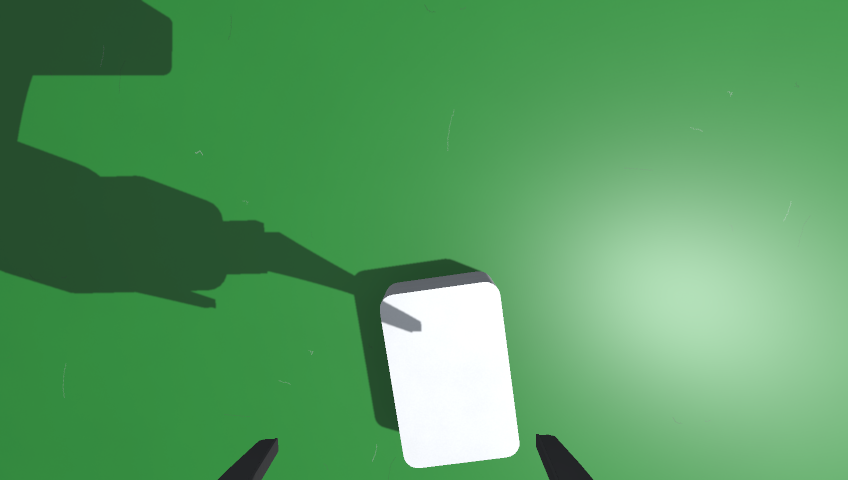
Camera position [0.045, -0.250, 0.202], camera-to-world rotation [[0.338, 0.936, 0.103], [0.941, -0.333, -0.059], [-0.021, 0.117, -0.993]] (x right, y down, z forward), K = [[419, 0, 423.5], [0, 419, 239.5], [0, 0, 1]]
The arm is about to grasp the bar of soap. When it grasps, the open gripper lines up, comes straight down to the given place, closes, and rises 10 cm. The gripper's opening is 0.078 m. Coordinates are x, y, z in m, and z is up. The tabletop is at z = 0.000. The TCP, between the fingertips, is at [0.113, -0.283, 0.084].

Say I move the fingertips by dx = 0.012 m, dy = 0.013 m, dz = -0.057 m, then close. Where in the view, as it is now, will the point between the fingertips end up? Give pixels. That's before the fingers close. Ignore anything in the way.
[451, 379]

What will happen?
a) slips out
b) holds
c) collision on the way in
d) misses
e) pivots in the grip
d
